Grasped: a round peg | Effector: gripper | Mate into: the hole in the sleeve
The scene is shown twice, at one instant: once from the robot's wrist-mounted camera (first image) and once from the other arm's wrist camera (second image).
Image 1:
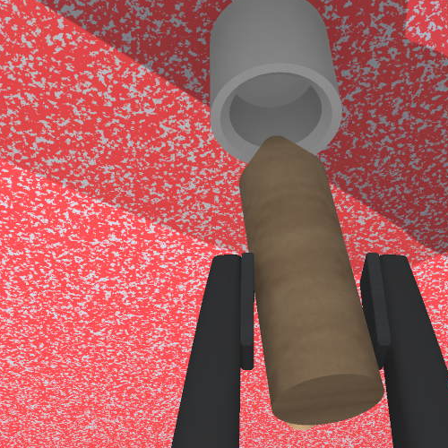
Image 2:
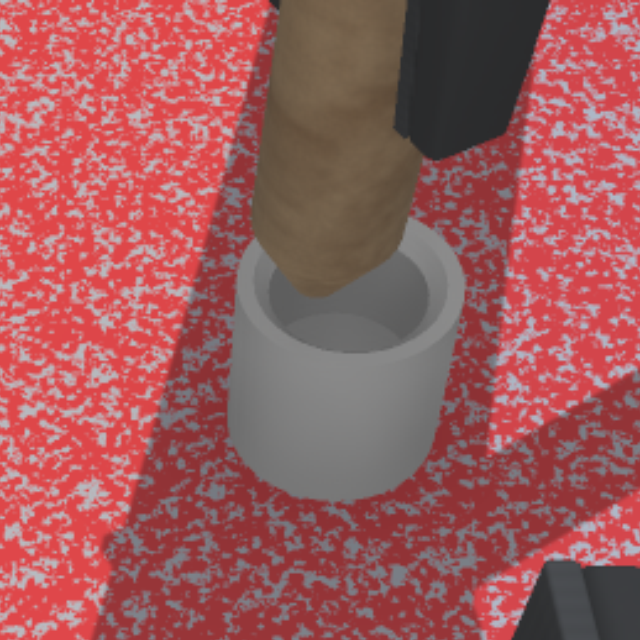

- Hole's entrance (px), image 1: (276, 119)
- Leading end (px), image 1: (275, 145)
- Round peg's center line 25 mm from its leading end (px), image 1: (293, 233)
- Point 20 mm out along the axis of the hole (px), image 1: (283, 187)
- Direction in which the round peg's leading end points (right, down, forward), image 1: [-0.12, -0.79, 0.60]
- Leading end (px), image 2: (315, 280)
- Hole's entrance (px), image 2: (350, 281)
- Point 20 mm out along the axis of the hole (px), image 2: (367, 159)
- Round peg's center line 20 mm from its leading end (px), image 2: (338, 163)
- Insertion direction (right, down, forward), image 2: [0.08, 0.56, 0.82]
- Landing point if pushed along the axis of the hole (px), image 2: (313, 294)
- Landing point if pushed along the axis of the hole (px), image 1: (274, 137)
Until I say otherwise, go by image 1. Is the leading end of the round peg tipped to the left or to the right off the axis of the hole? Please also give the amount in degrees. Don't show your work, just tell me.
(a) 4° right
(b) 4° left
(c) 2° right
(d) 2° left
b
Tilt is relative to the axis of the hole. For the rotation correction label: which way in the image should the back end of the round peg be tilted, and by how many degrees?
Left, 4°
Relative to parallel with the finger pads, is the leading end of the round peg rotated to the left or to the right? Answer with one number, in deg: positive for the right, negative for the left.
-7
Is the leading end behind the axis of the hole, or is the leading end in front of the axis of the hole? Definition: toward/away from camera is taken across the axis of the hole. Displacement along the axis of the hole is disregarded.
Behind
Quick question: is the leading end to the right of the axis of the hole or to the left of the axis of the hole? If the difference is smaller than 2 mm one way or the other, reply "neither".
neither
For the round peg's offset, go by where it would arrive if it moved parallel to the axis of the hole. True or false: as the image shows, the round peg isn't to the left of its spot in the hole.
False
